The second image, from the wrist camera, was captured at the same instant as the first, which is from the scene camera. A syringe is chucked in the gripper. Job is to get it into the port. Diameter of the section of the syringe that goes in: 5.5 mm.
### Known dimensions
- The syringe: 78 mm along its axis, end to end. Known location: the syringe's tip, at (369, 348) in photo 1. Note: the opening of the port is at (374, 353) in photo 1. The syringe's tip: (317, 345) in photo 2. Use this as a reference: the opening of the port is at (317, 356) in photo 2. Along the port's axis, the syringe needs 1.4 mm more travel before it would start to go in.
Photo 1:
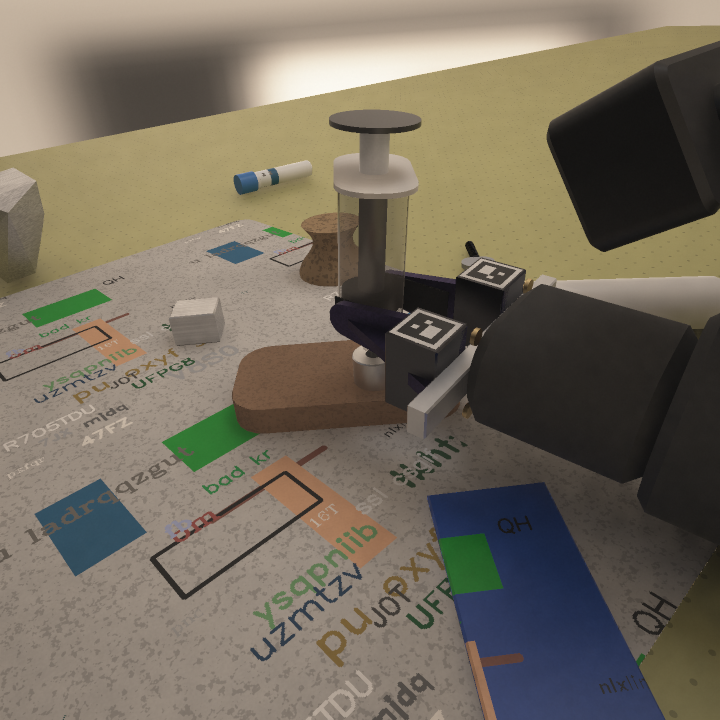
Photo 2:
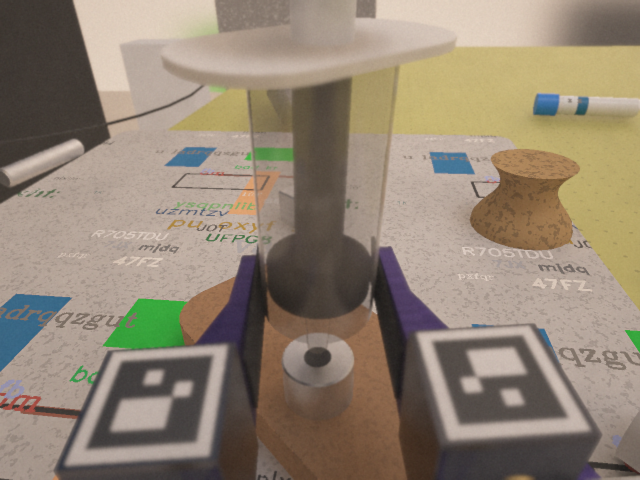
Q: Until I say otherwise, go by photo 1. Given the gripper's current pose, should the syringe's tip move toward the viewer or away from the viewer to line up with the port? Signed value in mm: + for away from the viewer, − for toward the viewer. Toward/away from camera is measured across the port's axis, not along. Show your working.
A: Photo 1: tip at (369, 348), port at (374, 353)
Photo 2: tip at (317, 345), port at (317, 356)
Let g be the gap along the axis, d the offset away from photo 1's camera, and s the offset to the right in photo 1
s ≈ -1.4 mm
In photo 1 it looks 1.8 mm out along the axis: 0.85 g + 0.52 d = 1.8
In photo 2 it looks 0.0 mm across the axis (right is positive): 0.79 d + 0.62 s = 0.0
Solving: g = 1.4 mm, d = 1.1 mm
So: -1.1

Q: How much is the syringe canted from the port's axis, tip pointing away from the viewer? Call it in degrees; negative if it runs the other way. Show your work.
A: If it were straight, the syringe would be seen about 59° from end-on
It's seen about 58° from end-on
Its rear end leans 59 - 58 = 1° toward the viewer, so its tip points away from the viewer
So: 1

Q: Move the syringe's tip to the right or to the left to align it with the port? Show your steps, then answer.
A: Tip at (369, 348), port at (374, 353)
Gap along the axis ≈ 1.4 mm
Pushed straight in, it lands at (369, 351)
Its miss has a component of 4.0 px to the left
Scale that way ≈ 2.78 px/mm
Offset = 4.0 / 2.78 = 1.4 mm
So: right

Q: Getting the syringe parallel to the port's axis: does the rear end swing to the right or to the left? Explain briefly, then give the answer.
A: Tip at (369, 348)
50 mm back along its center line: (372, 213)
If it were straight, that would be at (360, 212)
The difference has a component of 12.3 px to the right
At about 3.19 px/mm, that's 12.3 / 3.19 = 3.9 mm
Its rear end leans asin(3.9 / 50) = 4° that way, so its tip points to the left
So: left

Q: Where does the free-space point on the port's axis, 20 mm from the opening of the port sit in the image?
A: (370, 303)

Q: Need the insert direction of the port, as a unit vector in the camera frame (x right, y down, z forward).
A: [0.07, 0.85, 0.53]

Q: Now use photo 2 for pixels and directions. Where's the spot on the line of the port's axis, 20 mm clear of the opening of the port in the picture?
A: (315, 283)

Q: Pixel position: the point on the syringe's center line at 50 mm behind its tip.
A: (320, 128)

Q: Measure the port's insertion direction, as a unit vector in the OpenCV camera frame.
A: [0.02, 0.86, 0.51]

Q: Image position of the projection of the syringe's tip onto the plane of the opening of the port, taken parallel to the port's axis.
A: (317, 350)

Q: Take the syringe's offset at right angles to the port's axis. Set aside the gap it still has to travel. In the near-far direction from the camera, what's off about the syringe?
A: It's too far from the camera.

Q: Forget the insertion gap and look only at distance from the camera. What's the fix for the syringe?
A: Move it toward the camera.

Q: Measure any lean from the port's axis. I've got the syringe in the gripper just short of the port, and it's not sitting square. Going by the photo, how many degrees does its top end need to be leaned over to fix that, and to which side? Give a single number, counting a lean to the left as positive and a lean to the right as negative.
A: 2°

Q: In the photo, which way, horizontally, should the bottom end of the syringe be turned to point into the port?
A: Right
